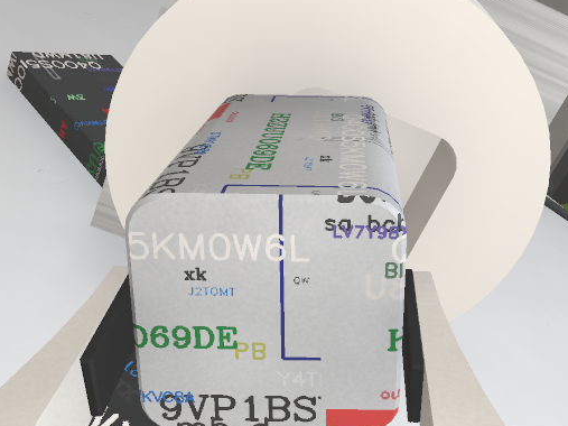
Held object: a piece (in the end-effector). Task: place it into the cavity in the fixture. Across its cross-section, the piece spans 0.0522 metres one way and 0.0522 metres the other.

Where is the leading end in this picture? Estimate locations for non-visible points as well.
x=302, y=174

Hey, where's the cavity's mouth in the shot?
x=346, y=190

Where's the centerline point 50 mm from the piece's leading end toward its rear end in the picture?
x=285, y=247

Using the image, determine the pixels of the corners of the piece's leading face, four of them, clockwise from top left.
x=219, y=96, x=383, y=98, x=379, y=248, x=226, y=245

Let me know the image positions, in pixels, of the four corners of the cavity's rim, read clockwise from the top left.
x=295, y=76, x=469, y=148, x=389, y=288, x=230, y=229

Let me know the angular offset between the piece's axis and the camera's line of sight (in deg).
20.8°

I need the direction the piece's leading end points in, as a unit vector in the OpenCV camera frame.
[0.00, -0.27, 0.96]

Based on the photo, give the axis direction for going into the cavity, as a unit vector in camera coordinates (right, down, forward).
[0.01, -0.39, 0.92]

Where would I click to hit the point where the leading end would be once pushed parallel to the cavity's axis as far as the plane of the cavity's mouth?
x=303, y=169

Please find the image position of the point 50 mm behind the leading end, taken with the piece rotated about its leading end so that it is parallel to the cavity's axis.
x=284, y=269

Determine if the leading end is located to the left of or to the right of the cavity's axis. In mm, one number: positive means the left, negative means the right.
15

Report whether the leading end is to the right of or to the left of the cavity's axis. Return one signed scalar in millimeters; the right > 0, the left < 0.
-15

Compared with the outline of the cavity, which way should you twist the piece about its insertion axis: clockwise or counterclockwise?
Twist it clockwise.

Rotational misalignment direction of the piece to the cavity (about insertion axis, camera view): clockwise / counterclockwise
counterclockwise

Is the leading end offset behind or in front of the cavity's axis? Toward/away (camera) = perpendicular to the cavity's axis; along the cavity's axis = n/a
In front

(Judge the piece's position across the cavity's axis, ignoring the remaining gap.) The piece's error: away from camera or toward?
Toward the camera.

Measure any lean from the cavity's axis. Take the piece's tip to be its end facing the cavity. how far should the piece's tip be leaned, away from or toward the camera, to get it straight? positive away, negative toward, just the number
-7.2°

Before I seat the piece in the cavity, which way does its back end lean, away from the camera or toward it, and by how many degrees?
Toward the camera, by 7.2 degrees.
